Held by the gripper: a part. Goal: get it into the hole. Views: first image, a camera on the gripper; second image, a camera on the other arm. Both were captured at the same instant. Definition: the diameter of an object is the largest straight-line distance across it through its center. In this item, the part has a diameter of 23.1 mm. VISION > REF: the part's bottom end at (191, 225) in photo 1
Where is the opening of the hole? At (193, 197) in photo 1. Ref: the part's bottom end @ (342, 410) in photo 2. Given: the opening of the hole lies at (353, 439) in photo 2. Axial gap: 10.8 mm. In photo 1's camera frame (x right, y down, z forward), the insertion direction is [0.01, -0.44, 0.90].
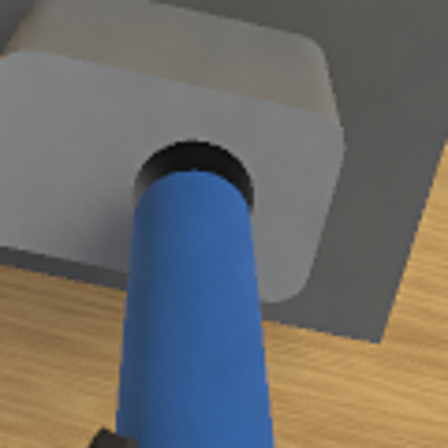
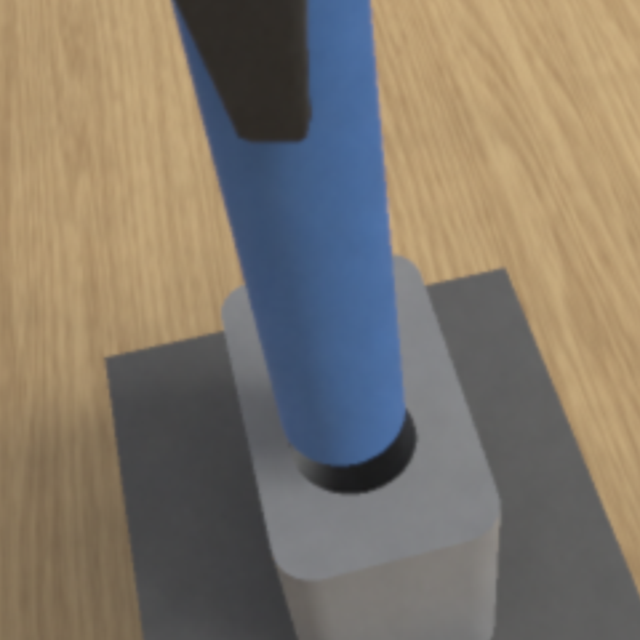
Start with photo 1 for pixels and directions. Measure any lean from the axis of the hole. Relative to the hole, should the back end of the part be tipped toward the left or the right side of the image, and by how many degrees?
Toward the left side, 2.0 degrees

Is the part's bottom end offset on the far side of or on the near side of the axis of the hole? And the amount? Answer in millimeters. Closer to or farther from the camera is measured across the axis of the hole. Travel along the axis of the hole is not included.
1 mm to the far side

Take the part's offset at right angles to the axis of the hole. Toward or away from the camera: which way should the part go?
Toward the camera

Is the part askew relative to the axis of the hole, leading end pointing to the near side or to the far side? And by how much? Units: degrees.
1.0° to the near side
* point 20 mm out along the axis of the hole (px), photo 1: (190, 239)
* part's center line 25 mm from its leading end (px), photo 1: (192, 285)
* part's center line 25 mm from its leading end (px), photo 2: (329, 333)
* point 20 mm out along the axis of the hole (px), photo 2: (344, 379)
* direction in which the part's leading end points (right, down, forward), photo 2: [0.01, 0.55, 0.84]
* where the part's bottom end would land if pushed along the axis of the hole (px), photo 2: (347, 441)
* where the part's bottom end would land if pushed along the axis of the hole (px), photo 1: (193, 203)
